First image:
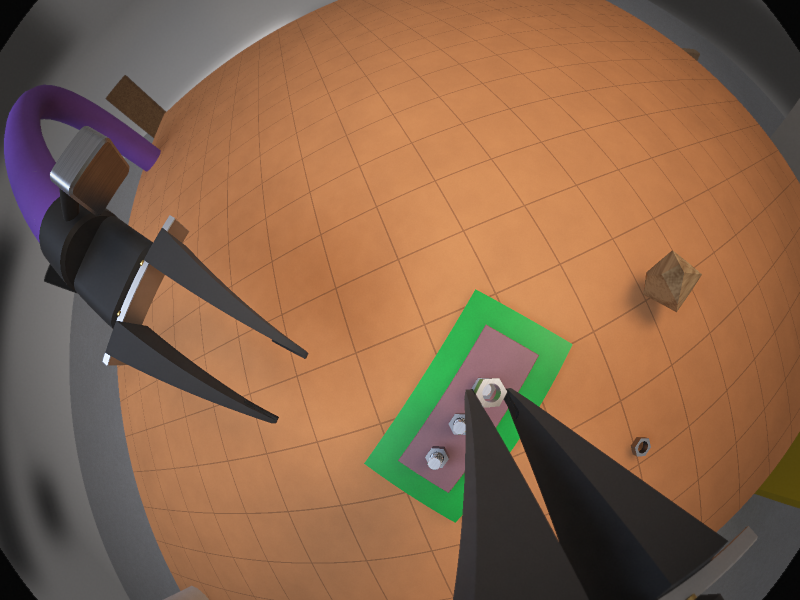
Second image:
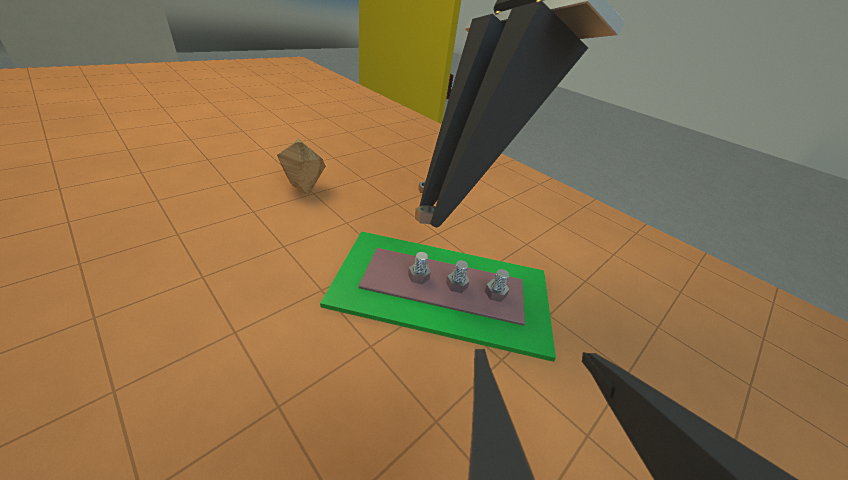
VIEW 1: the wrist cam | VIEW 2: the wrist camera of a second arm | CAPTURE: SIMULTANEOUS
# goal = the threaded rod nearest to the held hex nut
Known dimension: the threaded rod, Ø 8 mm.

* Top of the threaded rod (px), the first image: (484, 389)
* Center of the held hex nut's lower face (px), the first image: (487, 391)
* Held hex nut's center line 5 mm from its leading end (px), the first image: (490, 392)
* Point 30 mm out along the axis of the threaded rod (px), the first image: (487, 392)
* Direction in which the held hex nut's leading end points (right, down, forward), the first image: [0.00, 0.23, 0.97]
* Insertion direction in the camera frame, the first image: [0.24, 0.25, 0.94]
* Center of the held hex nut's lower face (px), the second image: (427, 220)
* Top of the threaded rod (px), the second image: (422, 255)
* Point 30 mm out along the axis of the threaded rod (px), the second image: (428, 217)
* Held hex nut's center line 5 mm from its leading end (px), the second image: (427, 212)
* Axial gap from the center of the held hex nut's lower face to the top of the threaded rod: 27.8 mm
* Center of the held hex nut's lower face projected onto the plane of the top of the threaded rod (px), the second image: (421, 255)
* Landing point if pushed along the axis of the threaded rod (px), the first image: (484, 389)
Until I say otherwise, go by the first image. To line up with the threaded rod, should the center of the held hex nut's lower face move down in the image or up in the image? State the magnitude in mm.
0.1 mm down
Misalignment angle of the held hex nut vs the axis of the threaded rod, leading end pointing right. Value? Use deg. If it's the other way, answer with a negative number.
-14
